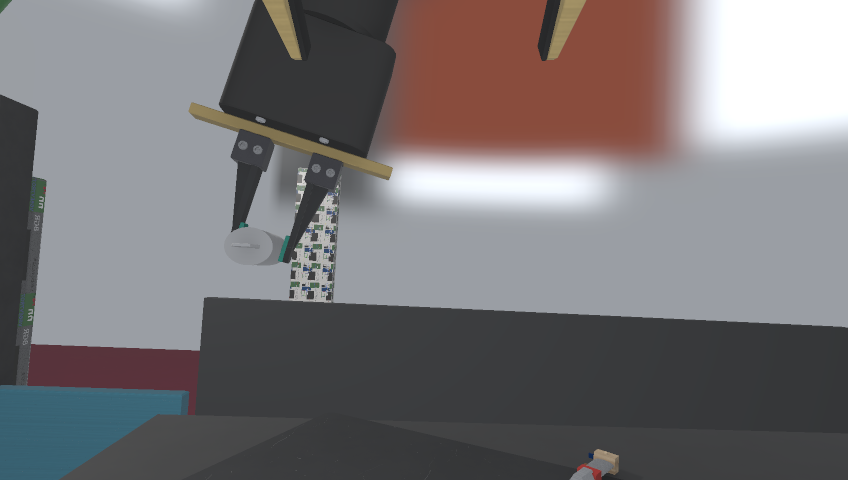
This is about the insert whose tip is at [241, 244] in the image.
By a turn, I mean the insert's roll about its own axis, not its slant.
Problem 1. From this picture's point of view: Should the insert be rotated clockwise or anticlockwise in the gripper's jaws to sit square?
Clockwise
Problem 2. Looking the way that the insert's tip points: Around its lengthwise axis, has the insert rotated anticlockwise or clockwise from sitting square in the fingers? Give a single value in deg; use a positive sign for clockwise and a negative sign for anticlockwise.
13.0
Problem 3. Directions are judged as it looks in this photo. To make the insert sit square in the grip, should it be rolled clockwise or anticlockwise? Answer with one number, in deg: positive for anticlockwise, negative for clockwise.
-13.0
